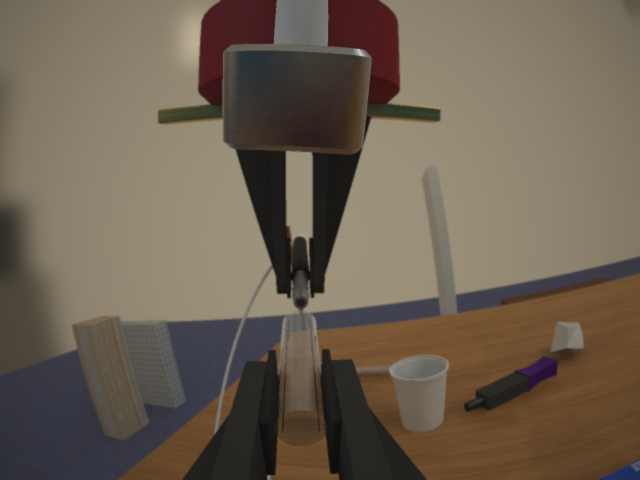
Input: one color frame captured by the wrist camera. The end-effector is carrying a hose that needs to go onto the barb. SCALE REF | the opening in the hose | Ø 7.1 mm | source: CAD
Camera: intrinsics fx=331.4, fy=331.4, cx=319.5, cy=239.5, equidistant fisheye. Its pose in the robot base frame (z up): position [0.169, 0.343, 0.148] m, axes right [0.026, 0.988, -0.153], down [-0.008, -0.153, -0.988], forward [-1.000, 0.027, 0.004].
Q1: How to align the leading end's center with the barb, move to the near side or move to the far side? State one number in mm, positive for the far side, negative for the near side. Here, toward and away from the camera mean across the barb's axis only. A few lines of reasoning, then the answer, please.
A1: Leading end at x=299, y=324, barb at x=300, y=302
Gap along the axis ≈ 21.0 mm
Pushed straight on, it lands at x=299, y=297
Its miss has a component of 5.3 px to the near side
Scale that way ≈ 2.54 px/mm
Offset = 5.3 / 2.54 = 2.1 mm
So: 2.1
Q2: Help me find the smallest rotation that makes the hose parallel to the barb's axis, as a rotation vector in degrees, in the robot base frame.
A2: [0, 0, 0]
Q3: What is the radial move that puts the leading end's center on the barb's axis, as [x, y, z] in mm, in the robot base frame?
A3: [-0.5, 0.2, -2.1]
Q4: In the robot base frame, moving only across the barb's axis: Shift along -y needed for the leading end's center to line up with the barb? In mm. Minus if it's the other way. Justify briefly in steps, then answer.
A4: Move right ≈ 0.5 mm, along [-0.04, 0.99, -0.15]
Move to the far side ≈ 2.1 mm, along [-0.23, -0.15, -0.96]
y: 0.5 × 0.99 + 2.1 × -0.15 = 0.2 mm
So: -0.2
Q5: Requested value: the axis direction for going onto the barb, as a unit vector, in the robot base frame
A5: [-0.97, 0.00, 0.23]
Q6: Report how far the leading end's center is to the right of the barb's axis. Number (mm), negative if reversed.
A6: -0.5
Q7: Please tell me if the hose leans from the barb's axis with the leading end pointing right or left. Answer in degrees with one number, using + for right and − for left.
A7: 0
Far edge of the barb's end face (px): x=300, y=309
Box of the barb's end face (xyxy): [293, 296, 307, 309]
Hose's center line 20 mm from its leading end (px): x=299, y=360
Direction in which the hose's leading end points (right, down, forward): [-0.06, -0.22, 0.97]
